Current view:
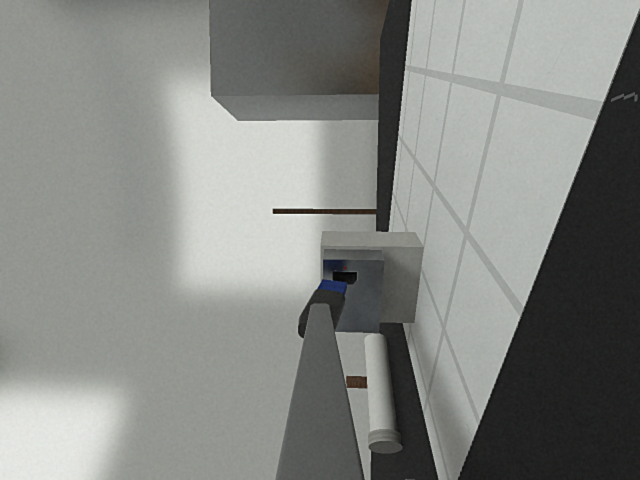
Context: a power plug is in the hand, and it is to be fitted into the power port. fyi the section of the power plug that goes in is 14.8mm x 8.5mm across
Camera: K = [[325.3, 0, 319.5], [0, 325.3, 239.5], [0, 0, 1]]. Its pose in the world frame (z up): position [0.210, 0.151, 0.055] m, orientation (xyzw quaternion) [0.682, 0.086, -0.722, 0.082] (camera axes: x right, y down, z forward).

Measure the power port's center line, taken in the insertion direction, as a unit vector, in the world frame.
[-0.99, 0.16, 0.00]
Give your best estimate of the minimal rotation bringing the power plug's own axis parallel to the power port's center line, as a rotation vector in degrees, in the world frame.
[2, 12, -1]
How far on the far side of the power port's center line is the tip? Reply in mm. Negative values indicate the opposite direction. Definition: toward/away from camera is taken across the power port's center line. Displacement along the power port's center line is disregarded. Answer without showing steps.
-1
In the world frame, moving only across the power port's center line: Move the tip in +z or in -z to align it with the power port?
-z
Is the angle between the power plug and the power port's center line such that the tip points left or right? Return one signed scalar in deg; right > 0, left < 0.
12
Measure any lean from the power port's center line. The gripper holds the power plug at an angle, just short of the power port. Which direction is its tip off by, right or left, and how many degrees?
Right, 12 degrees
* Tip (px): (334, 286)
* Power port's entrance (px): (344, 278)
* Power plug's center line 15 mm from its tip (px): (328, 300)
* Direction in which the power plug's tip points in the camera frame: [0.27, -0.36, 0.89]
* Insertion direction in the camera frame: [0.06, -0.39, 0.92]
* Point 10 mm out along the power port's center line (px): (344, 286)
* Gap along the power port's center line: 11 mm
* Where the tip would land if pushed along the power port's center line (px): (334, 277)
